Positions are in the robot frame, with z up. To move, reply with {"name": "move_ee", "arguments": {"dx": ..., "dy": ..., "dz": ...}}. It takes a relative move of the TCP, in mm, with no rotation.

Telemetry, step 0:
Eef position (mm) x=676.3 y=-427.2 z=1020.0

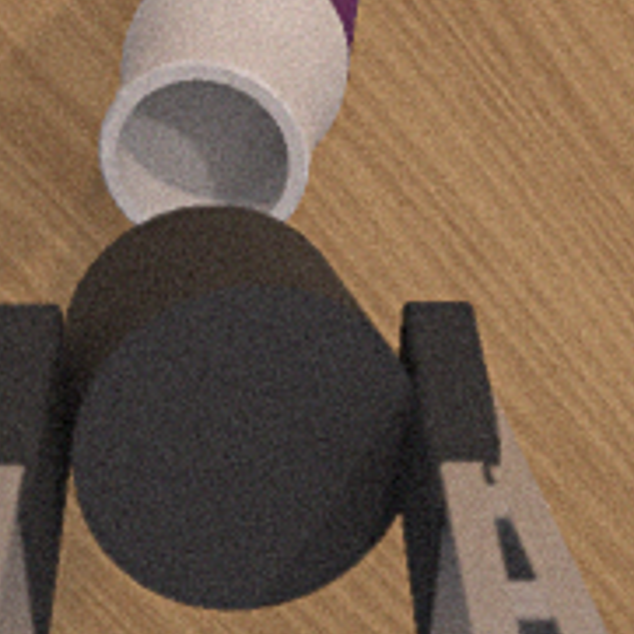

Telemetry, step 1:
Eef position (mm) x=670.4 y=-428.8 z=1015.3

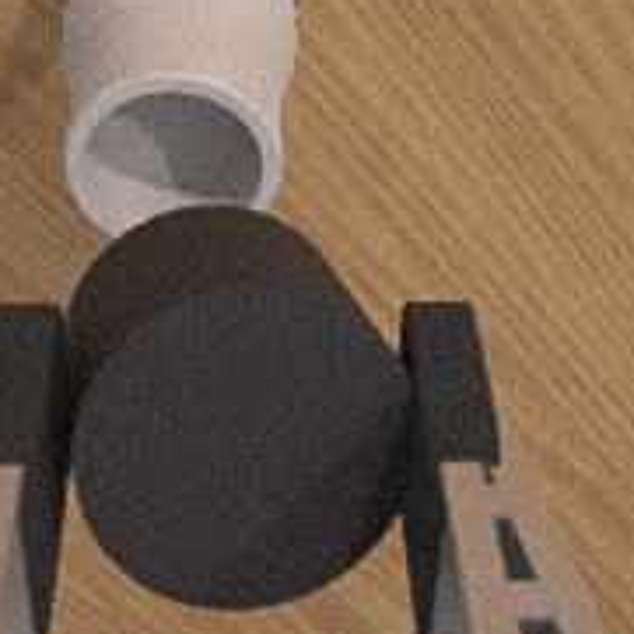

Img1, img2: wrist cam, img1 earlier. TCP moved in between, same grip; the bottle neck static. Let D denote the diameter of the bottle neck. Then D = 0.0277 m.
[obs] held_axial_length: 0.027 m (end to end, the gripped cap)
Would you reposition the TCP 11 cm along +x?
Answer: {"name": "move_ee", "arguments": {"dx": 110.0, "dy": 0.0, "dz": 0.0}}
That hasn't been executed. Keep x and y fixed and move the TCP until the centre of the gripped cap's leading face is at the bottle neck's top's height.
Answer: {"name": "move_ee", "arguments": {"dx": 0.0, "dy": 0.0, "dz": -32.7}}
